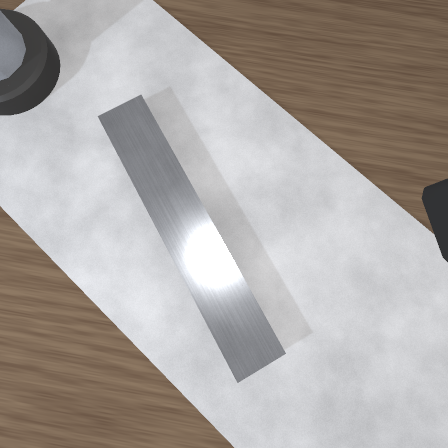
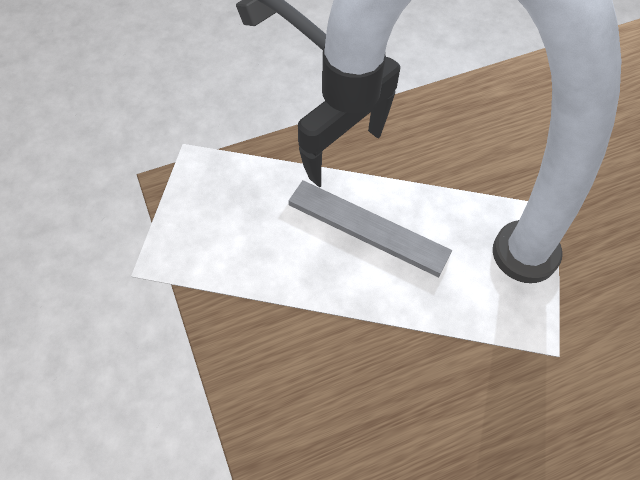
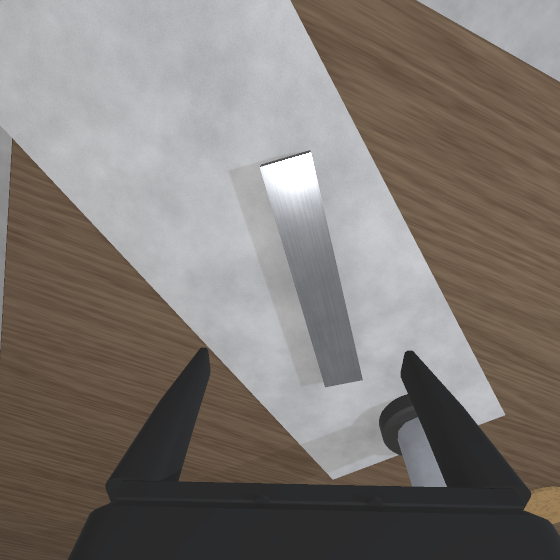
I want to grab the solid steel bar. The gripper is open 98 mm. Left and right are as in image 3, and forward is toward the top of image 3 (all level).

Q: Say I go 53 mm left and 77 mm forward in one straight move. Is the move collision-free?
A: Yes.
